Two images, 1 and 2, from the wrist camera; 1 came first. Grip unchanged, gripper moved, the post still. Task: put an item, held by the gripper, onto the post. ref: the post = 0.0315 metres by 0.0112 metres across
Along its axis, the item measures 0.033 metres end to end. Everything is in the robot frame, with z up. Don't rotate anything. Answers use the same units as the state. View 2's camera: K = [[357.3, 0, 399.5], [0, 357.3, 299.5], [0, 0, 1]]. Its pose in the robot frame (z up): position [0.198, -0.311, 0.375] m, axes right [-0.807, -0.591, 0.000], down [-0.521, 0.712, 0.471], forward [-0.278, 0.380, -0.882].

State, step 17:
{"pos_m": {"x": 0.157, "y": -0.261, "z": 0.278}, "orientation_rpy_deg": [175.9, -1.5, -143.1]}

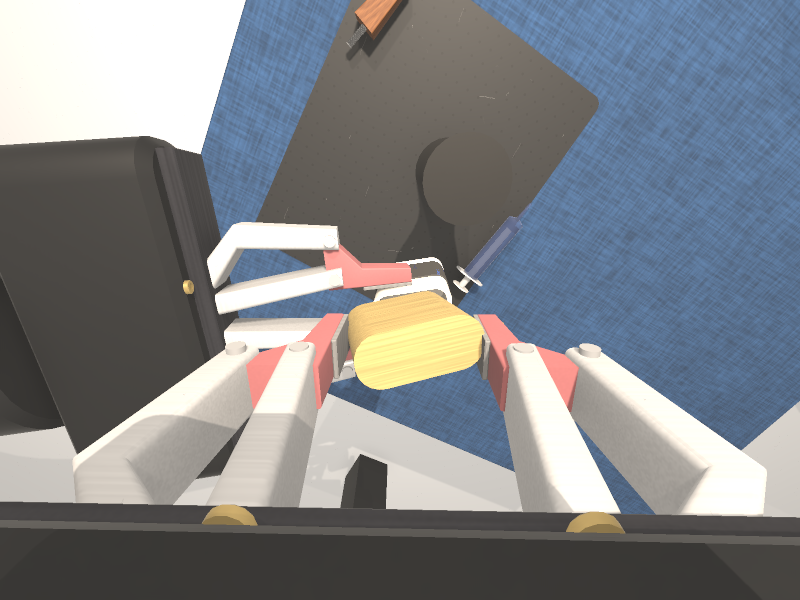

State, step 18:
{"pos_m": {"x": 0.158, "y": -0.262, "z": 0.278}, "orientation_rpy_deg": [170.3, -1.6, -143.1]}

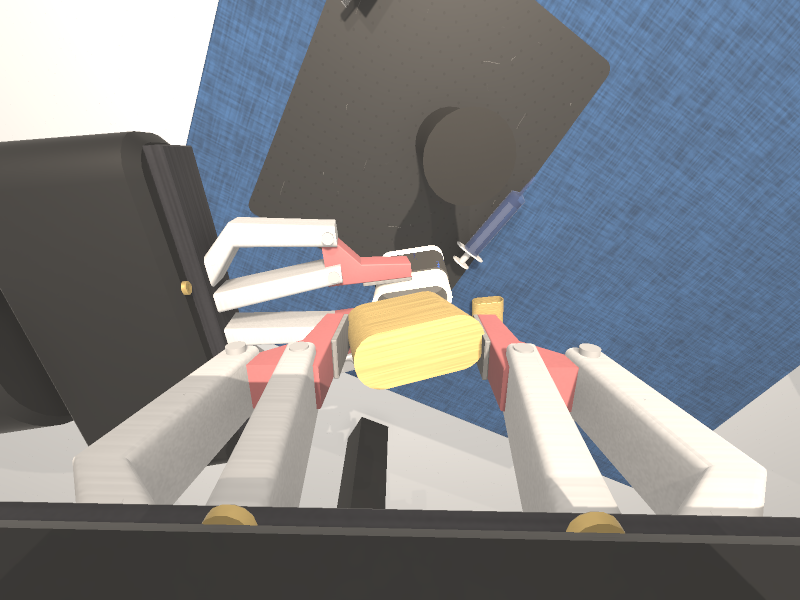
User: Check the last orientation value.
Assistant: [170.3, -1.6, -143.1]
